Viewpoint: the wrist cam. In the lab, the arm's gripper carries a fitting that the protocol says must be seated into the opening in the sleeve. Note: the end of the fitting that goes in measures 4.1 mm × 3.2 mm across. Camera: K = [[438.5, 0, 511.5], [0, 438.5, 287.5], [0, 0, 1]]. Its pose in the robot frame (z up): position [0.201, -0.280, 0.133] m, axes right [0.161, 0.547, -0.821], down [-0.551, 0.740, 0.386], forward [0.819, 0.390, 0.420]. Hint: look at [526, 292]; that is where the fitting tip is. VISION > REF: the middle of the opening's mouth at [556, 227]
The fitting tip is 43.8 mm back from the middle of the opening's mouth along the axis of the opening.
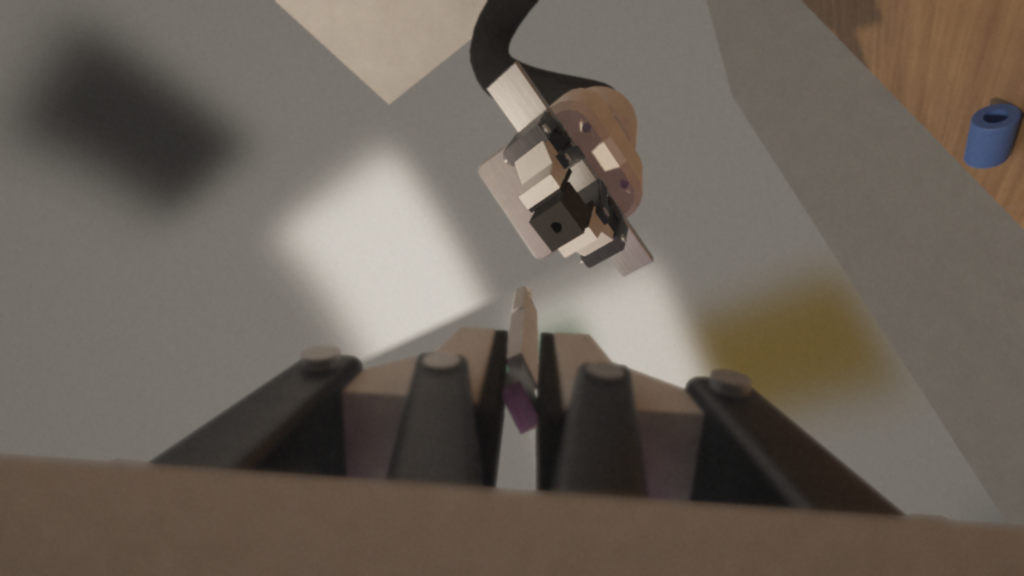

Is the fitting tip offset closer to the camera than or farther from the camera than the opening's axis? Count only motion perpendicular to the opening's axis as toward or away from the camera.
farther

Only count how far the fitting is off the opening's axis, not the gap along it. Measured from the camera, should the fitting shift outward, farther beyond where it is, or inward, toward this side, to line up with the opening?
Inward

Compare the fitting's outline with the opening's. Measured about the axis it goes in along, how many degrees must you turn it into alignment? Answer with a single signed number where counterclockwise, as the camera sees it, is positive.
+12 degrees

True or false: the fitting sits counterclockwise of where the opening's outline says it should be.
False.
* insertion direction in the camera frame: [0.24, -0.52, 0.82]

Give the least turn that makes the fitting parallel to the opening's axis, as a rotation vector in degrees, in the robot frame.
[-2, 19, -9]

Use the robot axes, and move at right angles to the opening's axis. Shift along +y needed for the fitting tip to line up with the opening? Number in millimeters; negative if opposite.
-1.6
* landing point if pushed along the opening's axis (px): [550, 234]

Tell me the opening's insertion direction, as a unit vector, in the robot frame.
[1.00, 0.07, -0.06]
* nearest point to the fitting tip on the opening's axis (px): [533, 284]

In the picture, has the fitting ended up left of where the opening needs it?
Yes

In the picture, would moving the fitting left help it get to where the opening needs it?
No
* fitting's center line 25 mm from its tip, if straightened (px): [506, 341]
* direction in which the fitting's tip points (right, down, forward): [0.05, -0.24, 0.97]

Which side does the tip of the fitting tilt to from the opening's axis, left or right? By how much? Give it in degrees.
5° left

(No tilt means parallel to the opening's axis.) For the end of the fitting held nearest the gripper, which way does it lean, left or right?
right

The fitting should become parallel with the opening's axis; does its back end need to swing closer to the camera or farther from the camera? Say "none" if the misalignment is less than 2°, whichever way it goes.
farther

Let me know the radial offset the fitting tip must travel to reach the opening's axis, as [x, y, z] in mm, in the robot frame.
[-0.1, -1.6, -3.6]
